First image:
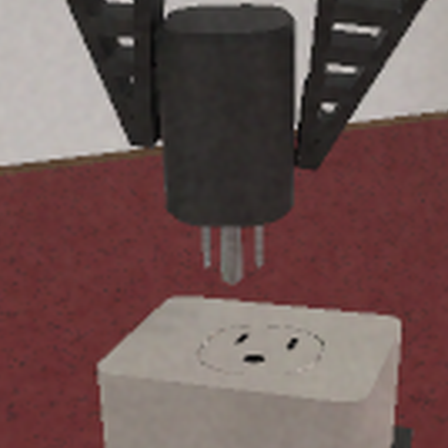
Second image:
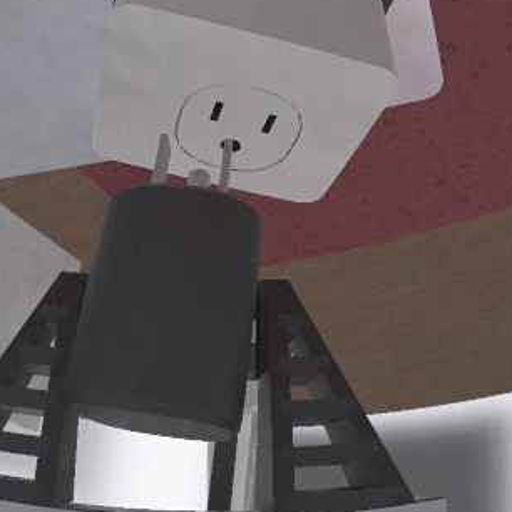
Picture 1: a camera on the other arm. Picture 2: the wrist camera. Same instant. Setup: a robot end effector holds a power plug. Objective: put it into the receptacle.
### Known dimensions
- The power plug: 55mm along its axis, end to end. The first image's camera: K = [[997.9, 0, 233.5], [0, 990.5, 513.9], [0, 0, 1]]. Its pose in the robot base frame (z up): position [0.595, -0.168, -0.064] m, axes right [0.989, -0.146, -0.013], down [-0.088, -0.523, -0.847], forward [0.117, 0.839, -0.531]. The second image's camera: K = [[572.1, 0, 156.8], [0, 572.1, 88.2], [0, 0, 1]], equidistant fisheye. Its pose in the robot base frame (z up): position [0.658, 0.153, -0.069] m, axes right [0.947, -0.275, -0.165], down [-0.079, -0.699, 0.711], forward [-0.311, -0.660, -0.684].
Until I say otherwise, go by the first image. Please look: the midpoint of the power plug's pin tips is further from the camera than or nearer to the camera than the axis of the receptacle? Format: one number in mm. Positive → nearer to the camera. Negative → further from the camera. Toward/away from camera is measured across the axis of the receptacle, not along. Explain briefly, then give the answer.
The first image: tip at [232, 270], receptacle at [261, 349]
The second image: tip at [198, 158], receptacle at [237, 131]
Let g be the gap along the axis, d the offset away from the first image's camera, and s the offset to the right in the first image
s ≈ -6.6 mm
In the first image it looks 18.7 mm out along the axis: 0.92 g + 0.38 d + 0.01 s = 18.7
In the second image it looks 6.4 mm out along the axis: 0.76 g - 0.64 d - 0.05 s = 6.4
Solving: g = 16.3 mm, d = 9.9 mm
Final answer: -9.9
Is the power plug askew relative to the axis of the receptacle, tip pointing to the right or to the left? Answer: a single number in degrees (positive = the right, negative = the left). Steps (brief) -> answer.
Tip at [232, 270]
50 mm back along its center line: [226, 43]
If it were straight, that would be at [229, 41]
The difference has a component of 2.6 px to the left
At about 4.75 px/mm, that's 2.6 / 4.75 = 0.5 mm
Its rear end leans asin(0.5 / 50) = 1° that way, so its tip points to the right
Final answer: 1
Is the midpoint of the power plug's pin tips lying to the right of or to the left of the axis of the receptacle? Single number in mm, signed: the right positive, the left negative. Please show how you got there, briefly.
Tip at [232, 270], receptacle at [261, 349]
Gap along the axis ≈ 16.2 mm
Pushed straight in, it lands at [233, 334]
Its miss has a component of 27.2 px to the left
Scale that way ≈ 4.12 px/mm
Offset = 27.2 / 4.12 = 6.6 mm
Final answer: -6.6
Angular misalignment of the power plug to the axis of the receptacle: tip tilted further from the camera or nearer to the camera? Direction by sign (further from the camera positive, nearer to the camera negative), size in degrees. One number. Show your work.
If it were straight, the power plug would be seen about 72° from end-on
It's seen about 68° from end-on
Its rear end leans 72 - 68 = 4° nearer to the camera, so its tip points further from the camera
Final answer: 4
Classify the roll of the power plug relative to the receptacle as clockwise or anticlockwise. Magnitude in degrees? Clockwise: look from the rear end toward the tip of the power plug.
15° anticlockwise
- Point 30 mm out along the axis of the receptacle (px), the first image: [261, 224]
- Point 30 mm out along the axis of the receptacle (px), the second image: [225, 241]
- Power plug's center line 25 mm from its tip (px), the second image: [181, 268]
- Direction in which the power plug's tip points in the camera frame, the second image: [0.17, -0.76, 0.63]
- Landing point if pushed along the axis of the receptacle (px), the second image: [207, 101]
